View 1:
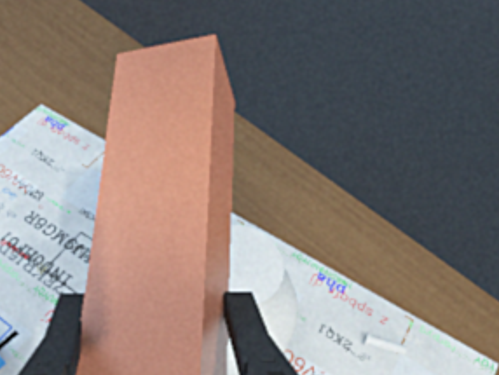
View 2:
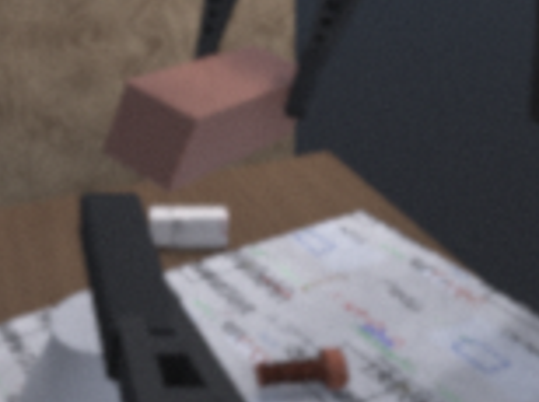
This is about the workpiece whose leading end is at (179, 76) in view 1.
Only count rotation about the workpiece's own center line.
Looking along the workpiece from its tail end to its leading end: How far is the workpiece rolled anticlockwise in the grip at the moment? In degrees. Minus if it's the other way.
18.9
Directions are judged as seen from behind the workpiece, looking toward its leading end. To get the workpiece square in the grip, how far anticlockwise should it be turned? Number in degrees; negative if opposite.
-18.9
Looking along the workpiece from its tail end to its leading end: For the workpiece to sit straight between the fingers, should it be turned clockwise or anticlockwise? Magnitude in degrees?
clockwise, 18.9°
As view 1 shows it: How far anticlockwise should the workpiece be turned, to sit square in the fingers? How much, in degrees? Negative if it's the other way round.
-18.9
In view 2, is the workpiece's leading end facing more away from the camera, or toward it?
toward
